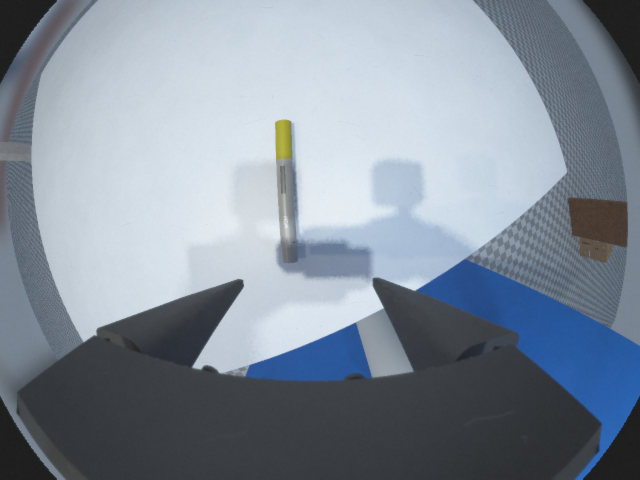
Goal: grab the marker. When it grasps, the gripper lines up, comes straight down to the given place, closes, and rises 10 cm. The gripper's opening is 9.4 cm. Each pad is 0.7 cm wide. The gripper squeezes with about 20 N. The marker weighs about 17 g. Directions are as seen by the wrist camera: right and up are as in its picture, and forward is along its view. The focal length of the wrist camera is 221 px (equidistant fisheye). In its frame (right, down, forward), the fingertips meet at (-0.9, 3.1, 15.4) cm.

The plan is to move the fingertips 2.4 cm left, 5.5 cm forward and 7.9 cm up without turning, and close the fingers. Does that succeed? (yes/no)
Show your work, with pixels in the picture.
Open fingertips: (240, 192) and (334, 188)
Their height above the table: 0.7 cm
Way in: clear.
The fingers overlap it by 0.9 cm from their tips.
Width at the pads: 1.5 cm
Once gripped, the pads press on it head-on.
Weight: about 17 g
Center of mass: (285, 190), 0.0 cm horizontally from the middle of where it's gripped
The pads can hold that.
Answer: yes

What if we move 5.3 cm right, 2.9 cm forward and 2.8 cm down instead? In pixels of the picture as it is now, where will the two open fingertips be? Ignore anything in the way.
(316, 310) and (419, 303)

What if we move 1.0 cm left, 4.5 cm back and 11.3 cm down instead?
(230, 434) and (358, 441)

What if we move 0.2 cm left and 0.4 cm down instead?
(241, 287) and (369, 286)

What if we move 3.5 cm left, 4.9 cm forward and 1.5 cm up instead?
(226, 257) and (322, 256)

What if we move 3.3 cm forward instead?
(256, 276) and (363, 274)

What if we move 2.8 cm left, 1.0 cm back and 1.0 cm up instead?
(203, 270) and (334, 270)

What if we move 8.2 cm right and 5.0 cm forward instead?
(347, 274) and (436, 269)
